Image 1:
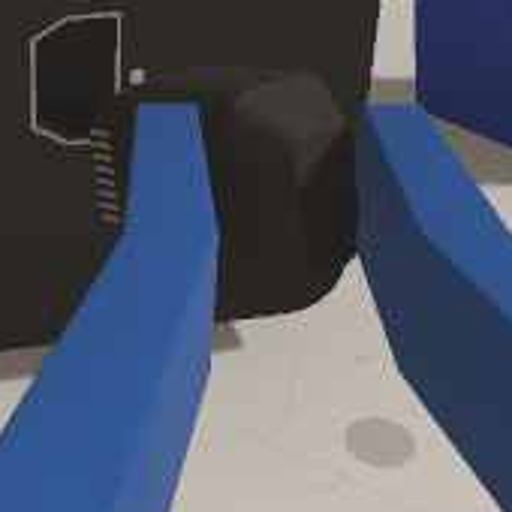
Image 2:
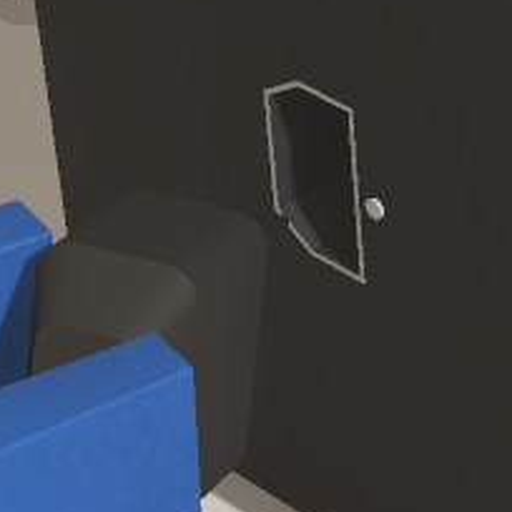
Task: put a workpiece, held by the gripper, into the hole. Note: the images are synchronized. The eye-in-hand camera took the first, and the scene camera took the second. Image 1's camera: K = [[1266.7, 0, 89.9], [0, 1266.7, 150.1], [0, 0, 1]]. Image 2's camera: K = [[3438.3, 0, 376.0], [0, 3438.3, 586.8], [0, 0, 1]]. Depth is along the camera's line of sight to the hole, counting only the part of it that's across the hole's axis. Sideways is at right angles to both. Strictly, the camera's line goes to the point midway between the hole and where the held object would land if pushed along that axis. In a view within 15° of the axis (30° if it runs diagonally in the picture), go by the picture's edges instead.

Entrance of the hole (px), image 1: [75, 81]
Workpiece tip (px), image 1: [127, 162]
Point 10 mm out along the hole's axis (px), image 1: [91, 118]
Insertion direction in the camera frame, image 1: [-0.21, -0.50, 0.84]
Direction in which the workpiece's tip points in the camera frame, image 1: [-0.60, -0.11, 0.79]
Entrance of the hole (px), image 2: [313, 174]
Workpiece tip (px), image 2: [223, 297]
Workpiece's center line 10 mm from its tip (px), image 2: [183, 330]
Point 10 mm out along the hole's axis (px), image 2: [233, 221]
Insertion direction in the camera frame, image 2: [0.72, -0.48, 0.50]
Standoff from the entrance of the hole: 15 mm
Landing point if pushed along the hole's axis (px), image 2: [343, 225]
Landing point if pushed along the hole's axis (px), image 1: [101, 106]
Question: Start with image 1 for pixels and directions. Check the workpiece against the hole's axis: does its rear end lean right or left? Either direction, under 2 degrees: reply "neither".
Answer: Right
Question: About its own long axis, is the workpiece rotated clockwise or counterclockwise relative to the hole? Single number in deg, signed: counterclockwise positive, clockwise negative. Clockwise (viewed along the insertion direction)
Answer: 0
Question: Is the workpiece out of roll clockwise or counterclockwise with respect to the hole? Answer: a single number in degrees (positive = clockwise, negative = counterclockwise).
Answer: 0
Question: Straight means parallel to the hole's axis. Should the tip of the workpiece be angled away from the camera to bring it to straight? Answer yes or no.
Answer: no
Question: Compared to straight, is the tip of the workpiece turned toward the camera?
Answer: No
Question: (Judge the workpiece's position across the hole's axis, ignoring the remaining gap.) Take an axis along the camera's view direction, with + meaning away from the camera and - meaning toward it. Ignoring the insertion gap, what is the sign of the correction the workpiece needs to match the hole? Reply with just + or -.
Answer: -
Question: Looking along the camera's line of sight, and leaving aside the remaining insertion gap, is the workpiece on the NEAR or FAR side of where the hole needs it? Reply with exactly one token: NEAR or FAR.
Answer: FAR
